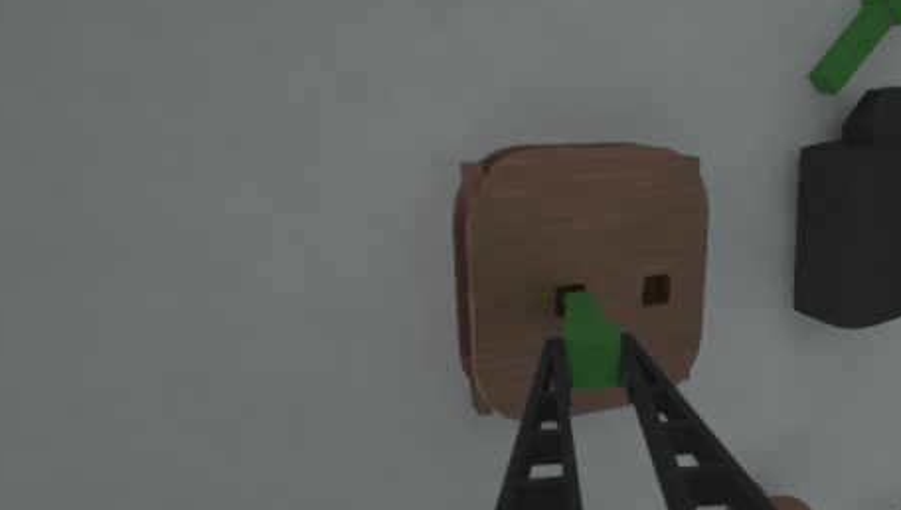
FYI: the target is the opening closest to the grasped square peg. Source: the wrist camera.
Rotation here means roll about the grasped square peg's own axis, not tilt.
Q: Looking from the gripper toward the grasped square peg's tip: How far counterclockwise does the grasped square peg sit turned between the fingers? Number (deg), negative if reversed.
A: 0
